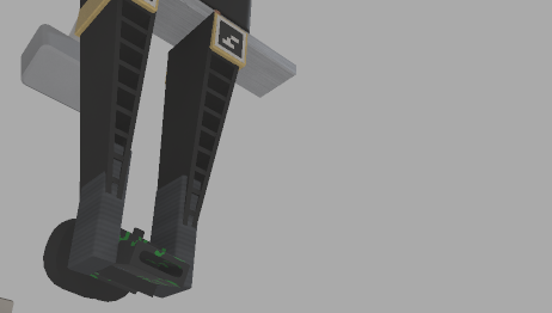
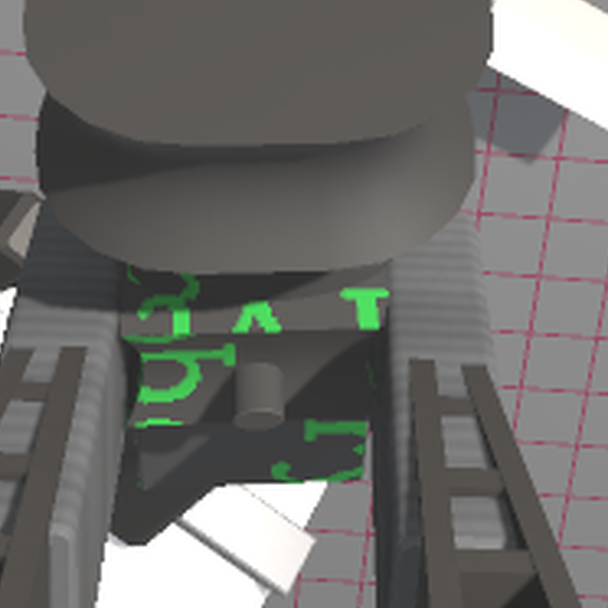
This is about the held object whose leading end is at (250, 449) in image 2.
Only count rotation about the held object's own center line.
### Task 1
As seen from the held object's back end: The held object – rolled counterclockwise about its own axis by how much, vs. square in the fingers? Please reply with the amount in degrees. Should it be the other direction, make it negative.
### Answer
4.6
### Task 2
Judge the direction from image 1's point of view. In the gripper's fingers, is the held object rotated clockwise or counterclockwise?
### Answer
clockwise
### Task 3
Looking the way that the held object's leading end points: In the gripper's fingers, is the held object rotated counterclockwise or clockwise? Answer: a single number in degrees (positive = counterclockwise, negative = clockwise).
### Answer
4.6
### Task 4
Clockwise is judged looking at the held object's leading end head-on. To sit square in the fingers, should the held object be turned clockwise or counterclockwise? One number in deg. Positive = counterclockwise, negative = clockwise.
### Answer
4.6
